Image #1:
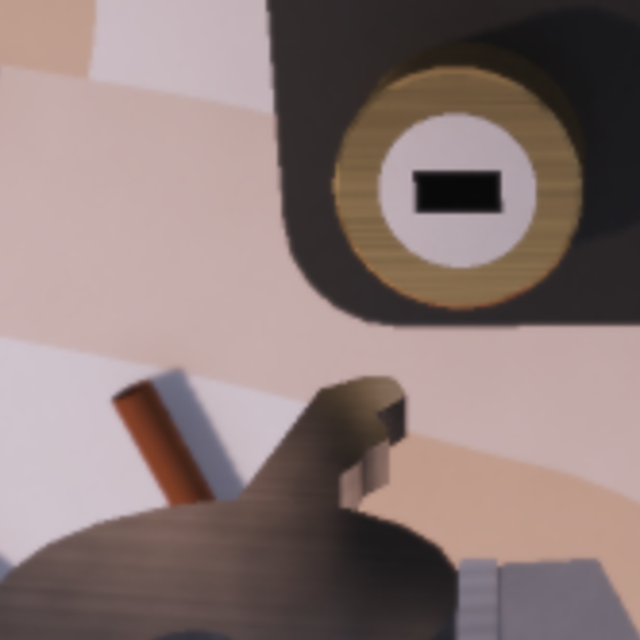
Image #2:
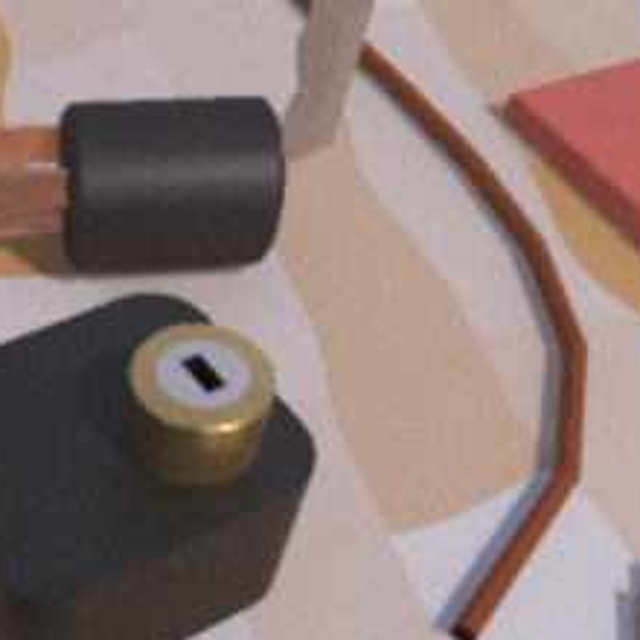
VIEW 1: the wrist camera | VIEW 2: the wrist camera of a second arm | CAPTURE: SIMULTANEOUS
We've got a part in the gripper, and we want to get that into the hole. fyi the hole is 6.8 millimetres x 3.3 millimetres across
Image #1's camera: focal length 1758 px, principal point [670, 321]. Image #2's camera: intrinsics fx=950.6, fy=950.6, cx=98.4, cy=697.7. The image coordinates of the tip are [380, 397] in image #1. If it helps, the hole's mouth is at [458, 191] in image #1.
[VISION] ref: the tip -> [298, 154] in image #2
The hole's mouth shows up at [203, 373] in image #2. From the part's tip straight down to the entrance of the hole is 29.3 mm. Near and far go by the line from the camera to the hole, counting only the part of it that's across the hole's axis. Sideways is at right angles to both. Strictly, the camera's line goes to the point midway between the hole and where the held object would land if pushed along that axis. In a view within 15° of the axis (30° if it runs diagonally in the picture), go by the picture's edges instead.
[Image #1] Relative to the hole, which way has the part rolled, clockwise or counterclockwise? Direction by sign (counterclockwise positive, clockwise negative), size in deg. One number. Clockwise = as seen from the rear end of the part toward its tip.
-3

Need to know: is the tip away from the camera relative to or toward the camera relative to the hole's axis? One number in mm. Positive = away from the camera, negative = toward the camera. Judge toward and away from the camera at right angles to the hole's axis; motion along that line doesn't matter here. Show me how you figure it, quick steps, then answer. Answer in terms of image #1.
Image #1: tip at [380, 397], hole at [458, 191]
Image #2: tip at [298, 154], hole at [203, 373]
Let g be the gap along the axis, d the offset away from image #1's camera, and s the offset to the right in image #1
s ≈ -0.5 mm
In image #1 it looks 13.6 mm out along the axis: 0.27 g + 0.96 d + 0.01 s = 13.6
In image #2 it looks 22.5 mm out along the axis: 0.73 g + 0.24 d + 0.64 s = 22.5
Solving: g = 29.3 mm, d = 5.9 mm
Answer: 5.9

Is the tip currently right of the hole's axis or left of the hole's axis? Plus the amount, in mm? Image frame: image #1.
Left, 0.5 mm

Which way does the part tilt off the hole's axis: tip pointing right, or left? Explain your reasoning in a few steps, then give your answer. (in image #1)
Tip at [380, 397]
30 mm back along its center line: [242, 610]
If it were straight, that would be at [296, 638]
The difference has a component of 59.7 px left
At about 21.95 px/mm, that's 59.7 / 21.95 = 2.7 mm
Its rear end leans asin(2.7 / 30) = 5° that way, so its tip points right
Answer: Right

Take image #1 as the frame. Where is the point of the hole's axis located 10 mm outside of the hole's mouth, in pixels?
[445, 228]

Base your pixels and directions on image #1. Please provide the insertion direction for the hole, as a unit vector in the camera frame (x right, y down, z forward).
[-0.03, -0.33, 0.94]

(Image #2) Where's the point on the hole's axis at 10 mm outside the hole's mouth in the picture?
[214, 310]

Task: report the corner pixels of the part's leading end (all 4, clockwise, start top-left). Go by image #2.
[282, 152], [304, 144], [314, 156], [292, 164]

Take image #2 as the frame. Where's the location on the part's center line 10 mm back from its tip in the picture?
[323, 57]

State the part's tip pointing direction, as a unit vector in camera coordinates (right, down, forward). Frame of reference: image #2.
[-0.04, 0.38, 0.93]

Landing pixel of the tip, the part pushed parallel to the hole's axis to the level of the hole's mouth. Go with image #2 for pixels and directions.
[247, 371]

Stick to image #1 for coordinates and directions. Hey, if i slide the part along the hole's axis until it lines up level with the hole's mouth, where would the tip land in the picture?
[428, 257]

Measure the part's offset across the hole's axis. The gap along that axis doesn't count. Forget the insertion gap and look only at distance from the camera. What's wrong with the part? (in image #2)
Too far from the camera.

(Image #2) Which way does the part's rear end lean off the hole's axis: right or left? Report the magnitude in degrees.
Right, 1 deg
